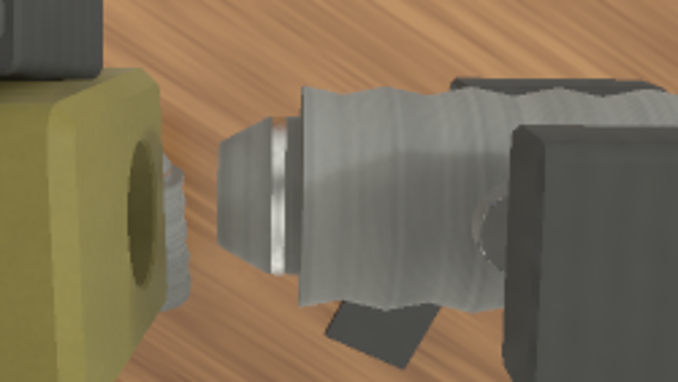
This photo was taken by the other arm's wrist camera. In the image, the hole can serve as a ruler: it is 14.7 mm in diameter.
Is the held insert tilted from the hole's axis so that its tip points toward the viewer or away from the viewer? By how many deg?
5° toward

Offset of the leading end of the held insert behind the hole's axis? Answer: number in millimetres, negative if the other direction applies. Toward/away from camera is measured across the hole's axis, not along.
-7.7

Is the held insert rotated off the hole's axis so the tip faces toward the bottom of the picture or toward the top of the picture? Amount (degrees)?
1° up

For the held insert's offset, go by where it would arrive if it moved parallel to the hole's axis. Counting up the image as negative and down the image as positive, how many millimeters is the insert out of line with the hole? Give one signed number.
-1.9 mm

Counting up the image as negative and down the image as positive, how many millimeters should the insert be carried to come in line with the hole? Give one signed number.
+1.9 mm
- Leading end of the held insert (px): [219, 193]
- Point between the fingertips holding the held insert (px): [481, 213]
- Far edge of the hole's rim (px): [157, 213]
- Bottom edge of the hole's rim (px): [143, 287]
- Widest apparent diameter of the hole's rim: 146 px
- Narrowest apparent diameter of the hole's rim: 29 px
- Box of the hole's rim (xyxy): [128, 141, 157, 287]
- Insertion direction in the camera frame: [-0.98, 0.02, 0.21]
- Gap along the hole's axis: 8.7 mm
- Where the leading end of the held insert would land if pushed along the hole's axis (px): [127, 194]
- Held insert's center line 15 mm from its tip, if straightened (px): [384, 193]
